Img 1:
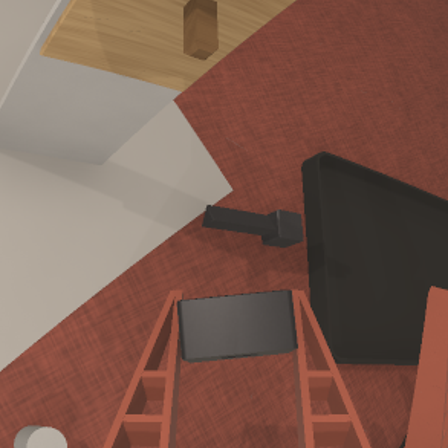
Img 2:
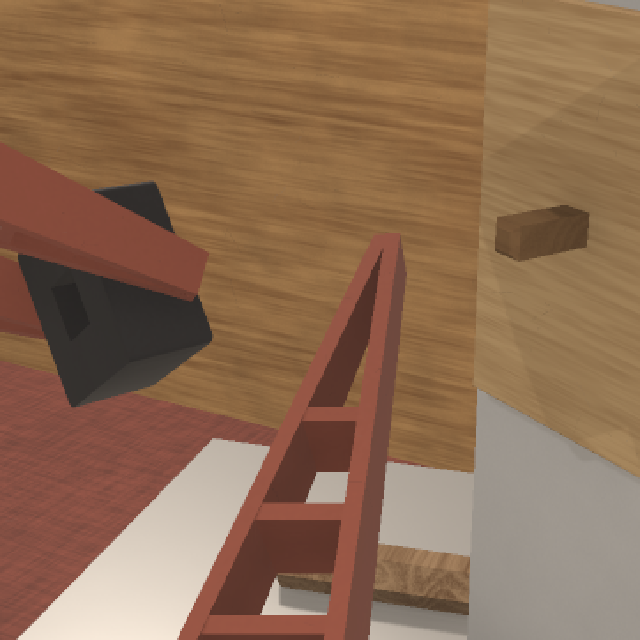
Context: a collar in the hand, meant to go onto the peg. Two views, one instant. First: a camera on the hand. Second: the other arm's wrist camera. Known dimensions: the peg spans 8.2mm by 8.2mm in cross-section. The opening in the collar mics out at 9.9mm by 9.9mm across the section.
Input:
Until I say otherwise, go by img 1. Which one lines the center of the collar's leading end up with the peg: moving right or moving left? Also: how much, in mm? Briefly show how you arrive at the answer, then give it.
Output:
Leading end at (234, 302), peg at (201, 54)
Gap along the axis ≈ 82.1 mm
Pushed straight on, it lands at (222, 49)
Its miss has a component of 21.6 px right
Scale that way ≈ 3.14 px/mm
Offset = 21.6 / 3.14 = 6.9 mm
Answer: left, 6.9 mm

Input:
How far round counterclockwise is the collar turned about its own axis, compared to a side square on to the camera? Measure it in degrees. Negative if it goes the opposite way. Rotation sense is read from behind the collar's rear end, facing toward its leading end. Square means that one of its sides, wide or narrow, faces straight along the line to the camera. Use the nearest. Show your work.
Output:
Across its leading end, its midline runs from (181, 307) to (286, 297)
Square to the camera, that would run from (181, 307) to (287, 297)
So it's rolled about 1° clockwise
Answer: -1

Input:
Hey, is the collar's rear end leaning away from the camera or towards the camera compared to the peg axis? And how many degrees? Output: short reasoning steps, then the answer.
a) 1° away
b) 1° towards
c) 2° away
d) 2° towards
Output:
If it were straight, the collar would be seen about 80° from end-on
It's seen about 82° from end-on
Its rear end leans 82 - 80 = 2° away from the camera, so its leading end points towards the camera
Answer: c

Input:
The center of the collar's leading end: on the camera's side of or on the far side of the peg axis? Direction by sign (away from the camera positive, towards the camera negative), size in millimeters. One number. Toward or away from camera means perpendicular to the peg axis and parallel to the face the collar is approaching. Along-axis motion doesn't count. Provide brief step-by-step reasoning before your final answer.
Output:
Img 1: leading end at (234, 302), peg at (201, 54)
Img 2: leading end at (153, 287), peg at (502, 240)
Let g be the gap along the axis, d the offset away from img 1's camera, and s the offset to the right in img 1
s ≈ 6.9 mm
In img 1 it looks 65.1 mm out along the axis: 0.81 g + 0.58 d - 0.01 s = 65.1
In img 2 it looks -3.8 mm across the axis (down is positive): 0.97 d - 0.22 s = -3.8
Solving: g = 82.1 mm, d = -2.4 mm
Answer: -2.4

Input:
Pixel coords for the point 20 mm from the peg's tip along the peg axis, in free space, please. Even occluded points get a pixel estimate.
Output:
(202, 106)

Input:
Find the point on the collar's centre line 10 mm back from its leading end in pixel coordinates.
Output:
(237, 339)

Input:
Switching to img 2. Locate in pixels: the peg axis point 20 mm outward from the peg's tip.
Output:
(429, 254)

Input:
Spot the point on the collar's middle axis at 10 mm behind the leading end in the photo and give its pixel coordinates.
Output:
(97, 299)

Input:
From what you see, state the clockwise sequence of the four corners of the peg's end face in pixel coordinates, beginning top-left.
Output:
(495, 226), (510, 232), (509, 254), (494, 248)

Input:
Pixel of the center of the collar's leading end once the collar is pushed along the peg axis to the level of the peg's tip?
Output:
(516, 219)

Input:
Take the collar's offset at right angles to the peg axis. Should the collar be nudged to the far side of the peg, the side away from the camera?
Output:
Yes
